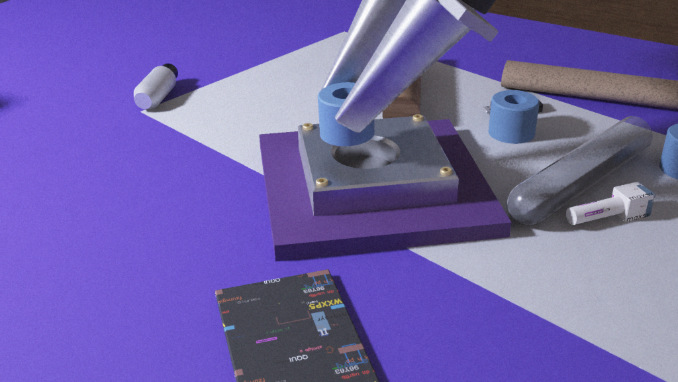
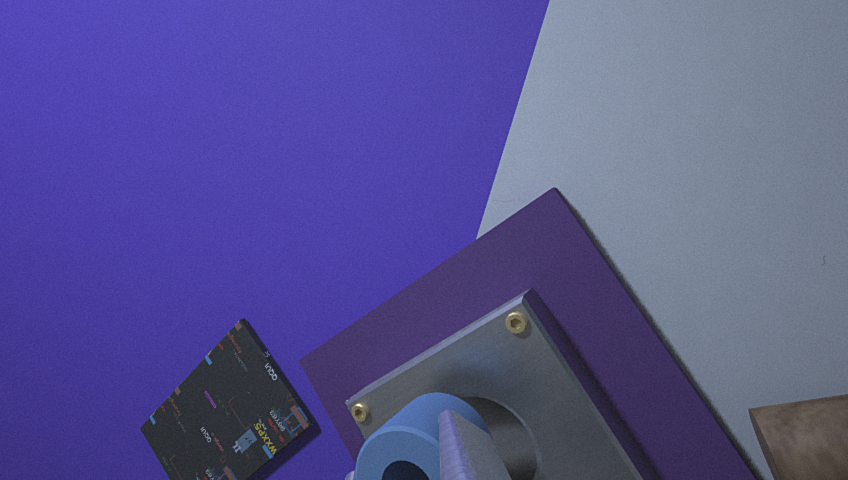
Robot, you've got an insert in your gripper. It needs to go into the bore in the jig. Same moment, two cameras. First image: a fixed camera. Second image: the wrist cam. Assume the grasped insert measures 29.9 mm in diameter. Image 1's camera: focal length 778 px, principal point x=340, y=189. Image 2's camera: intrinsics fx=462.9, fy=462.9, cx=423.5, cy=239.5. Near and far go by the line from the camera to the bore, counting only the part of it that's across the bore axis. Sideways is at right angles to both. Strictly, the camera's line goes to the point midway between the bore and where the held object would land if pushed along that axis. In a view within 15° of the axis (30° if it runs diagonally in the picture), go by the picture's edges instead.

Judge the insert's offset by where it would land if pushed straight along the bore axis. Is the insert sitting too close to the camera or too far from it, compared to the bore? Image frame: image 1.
Too close
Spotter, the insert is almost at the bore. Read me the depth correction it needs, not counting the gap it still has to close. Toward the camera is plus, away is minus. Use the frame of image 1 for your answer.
-2.4 mm
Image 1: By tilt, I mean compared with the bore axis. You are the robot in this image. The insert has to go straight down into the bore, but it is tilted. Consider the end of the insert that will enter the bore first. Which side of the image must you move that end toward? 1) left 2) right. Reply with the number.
1
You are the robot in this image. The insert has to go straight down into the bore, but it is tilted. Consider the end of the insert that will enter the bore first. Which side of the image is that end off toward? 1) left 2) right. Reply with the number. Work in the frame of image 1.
2
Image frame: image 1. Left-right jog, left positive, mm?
-10.1 mm
